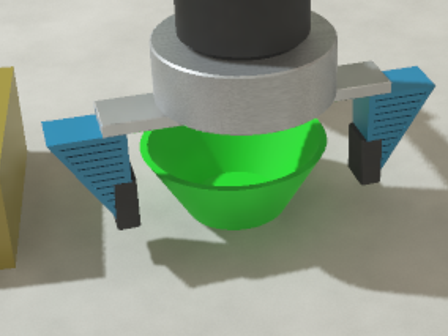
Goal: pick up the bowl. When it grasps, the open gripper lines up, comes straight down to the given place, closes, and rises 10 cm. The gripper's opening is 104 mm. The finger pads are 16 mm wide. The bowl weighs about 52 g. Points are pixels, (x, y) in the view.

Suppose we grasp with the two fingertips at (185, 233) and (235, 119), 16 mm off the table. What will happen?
It's held firmly, and lifts cleanly.
